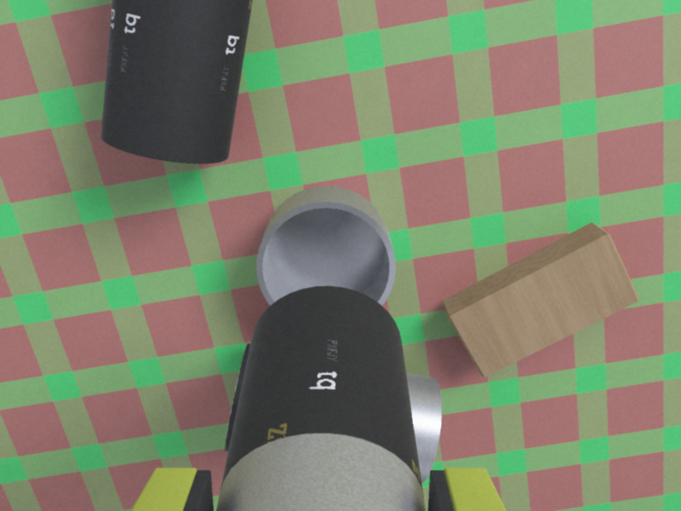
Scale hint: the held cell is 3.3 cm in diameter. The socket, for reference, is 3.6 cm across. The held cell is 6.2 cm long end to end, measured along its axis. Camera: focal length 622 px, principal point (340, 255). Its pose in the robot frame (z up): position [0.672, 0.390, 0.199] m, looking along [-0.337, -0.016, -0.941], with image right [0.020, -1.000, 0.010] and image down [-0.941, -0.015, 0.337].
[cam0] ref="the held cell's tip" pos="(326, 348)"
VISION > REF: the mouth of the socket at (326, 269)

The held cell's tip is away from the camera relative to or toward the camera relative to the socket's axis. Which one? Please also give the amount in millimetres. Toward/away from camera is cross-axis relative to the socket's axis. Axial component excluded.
2 mm away
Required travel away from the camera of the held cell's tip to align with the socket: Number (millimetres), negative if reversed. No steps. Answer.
-2
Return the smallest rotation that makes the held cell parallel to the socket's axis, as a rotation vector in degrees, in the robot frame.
[0, 10, 0]
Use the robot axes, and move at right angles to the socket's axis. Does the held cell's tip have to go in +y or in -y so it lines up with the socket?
+y
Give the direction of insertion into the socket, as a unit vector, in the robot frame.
[0.00, 0.00, -1.00]
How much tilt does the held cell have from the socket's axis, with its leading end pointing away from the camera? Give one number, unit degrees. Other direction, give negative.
-10
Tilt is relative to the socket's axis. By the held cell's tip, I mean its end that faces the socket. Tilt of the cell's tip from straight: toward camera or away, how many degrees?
Toward, 10°
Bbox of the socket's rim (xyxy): [262, 208, 389, 326]
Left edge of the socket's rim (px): (262, 267)
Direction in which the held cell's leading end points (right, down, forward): [0.00, -0.49, 0.87]
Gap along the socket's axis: 43 mm
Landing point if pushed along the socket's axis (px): (328, 276)
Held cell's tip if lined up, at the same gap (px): (323, 339)
